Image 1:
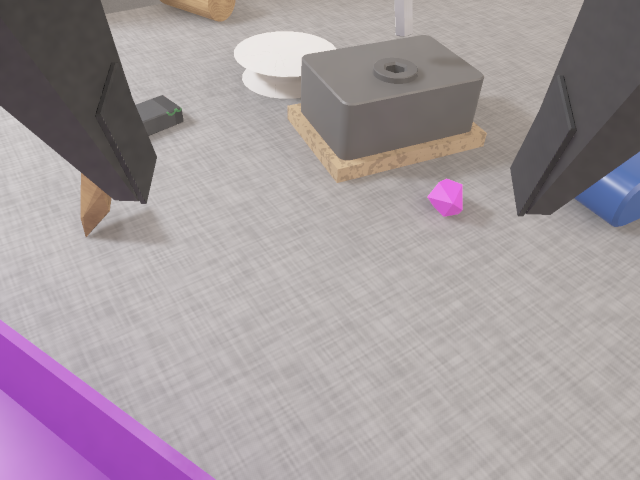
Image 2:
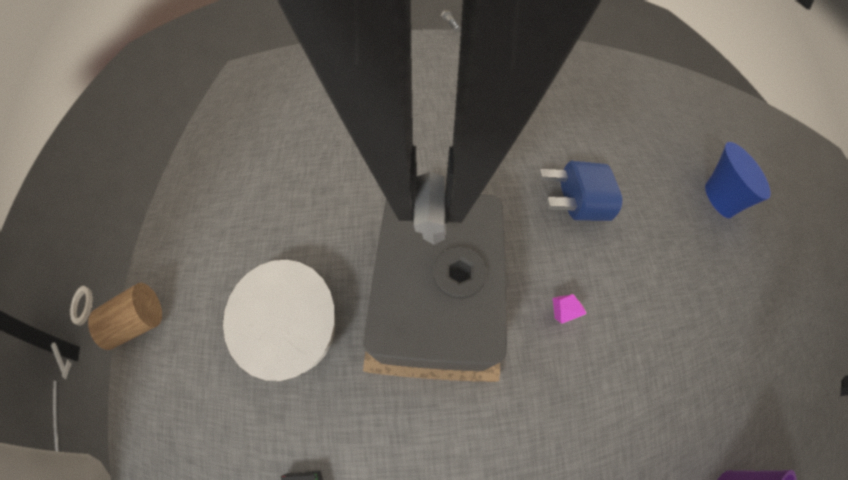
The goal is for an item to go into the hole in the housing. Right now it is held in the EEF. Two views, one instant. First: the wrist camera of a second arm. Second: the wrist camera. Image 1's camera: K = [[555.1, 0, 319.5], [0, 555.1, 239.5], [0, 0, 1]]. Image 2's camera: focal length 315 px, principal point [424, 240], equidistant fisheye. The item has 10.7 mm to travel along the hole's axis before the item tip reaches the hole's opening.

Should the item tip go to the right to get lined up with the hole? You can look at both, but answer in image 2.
yes
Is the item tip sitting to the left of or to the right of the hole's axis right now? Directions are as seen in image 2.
left
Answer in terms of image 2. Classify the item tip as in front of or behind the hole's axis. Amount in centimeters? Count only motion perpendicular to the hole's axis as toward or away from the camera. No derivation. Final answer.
behind, 0.86 cm
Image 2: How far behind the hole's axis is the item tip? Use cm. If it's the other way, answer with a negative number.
0.86
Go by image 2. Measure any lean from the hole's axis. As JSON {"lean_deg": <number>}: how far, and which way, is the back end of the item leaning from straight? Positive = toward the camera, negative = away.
{"lean_deg": 8.6}
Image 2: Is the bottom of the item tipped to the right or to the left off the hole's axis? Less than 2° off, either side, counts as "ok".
right
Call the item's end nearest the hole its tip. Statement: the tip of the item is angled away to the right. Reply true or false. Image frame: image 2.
true
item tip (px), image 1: [404, 33]
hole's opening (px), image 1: [395, 67]
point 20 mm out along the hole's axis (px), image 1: [401, 25]
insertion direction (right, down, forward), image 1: [-0.03, 0.73, 0.68]
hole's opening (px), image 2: [460, 270]
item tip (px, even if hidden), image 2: [434, 233]
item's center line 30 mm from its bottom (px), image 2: [430, 195]
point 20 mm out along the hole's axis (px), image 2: [466, 247]
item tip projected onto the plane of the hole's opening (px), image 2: [433, 246]
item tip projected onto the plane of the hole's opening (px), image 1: [401, 54]
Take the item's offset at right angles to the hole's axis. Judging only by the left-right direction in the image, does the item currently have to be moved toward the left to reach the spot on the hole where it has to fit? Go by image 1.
Yes
